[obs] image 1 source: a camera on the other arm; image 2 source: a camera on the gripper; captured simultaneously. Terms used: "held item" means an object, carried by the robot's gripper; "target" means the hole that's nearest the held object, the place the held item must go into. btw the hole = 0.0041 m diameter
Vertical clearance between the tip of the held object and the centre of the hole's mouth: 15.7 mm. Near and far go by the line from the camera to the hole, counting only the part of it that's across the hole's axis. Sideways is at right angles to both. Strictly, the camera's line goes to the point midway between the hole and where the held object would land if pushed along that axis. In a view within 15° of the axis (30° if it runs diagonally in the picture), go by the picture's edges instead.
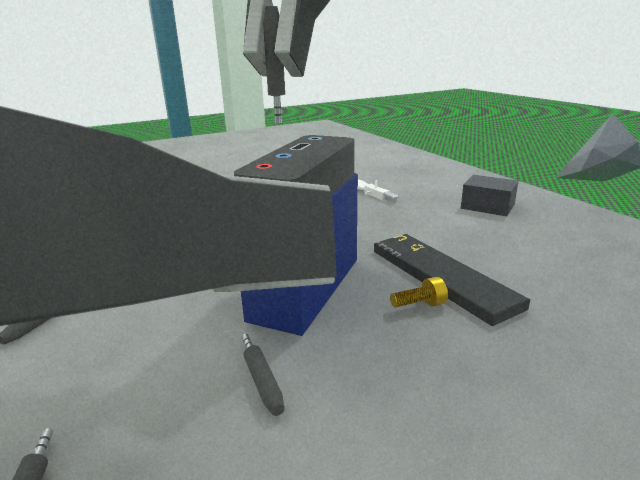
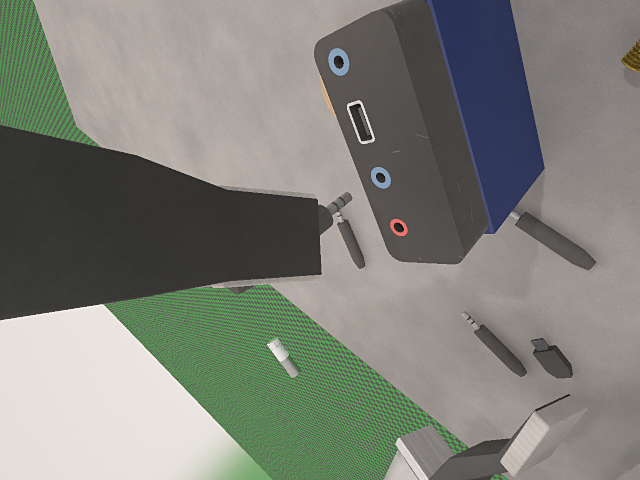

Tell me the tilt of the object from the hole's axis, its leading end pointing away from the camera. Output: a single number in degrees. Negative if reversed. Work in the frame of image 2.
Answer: 0
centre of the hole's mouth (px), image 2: [380, 177]
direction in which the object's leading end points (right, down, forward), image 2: [0.63, -0.52, 0.58]
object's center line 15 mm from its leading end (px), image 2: [320, 217]
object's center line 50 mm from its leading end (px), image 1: [271, 11]
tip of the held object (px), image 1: [278, 123]
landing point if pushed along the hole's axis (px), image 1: [280, 154]
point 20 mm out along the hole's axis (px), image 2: [347, 204]
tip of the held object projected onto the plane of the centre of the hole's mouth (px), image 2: [374, 175]
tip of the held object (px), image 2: [348, 195]
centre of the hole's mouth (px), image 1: [283, 155]

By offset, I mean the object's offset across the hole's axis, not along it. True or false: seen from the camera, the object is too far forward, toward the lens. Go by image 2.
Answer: False
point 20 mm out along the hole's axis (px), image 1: [281, 115]
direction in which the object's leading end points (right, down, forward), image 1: [0.02, 0.90, 0.42]
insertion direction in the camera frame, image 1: [0.02, 0.90, 0.42]
